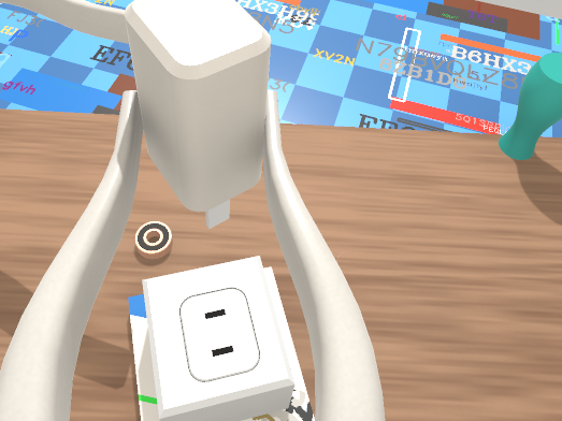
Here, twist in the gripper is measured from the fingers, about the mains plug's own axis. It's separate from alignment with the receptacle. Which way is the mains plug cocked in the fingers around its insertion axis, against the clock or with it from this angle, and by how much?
Against the clock, 32°

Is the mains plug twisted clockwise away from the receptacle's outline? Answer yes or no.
No

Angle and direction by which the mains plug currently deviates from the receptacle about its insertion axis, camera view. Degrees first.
20° counterclockwise

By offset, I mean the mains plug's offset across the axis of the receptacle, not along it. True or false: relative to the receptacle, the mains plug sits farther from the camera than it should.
True

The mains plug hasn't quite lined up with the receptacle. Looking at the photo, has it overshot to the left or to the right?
It has overshot to the left.

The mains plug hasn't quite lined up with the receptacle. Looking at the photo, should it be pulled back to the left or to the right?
It should be pulled back to the right.

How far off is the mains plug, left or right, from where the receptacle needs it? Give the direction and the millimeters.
1.6 mm left
